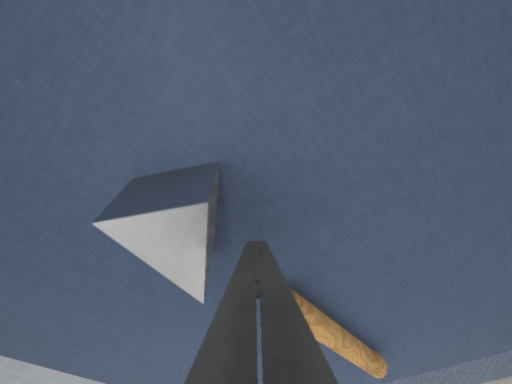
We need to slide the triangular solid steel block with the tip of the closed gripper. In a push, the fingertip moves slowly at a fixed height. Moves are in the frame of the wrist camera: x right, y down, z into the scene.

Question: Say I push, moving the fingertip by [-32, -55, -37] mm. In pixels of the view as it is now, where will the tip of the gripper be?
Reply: [189, 145]

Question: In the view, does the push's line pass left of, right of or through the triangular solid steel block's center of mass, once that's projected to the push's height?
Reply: Right of it

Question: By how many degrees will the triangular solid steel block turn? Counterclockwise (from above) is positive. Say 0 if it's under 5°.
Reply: 28

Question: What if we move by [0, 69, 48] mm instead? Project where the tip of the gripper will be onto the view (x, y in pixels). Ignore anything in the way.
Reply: [256, 309]

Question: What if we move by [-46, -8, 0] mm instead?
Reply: [185, 230]
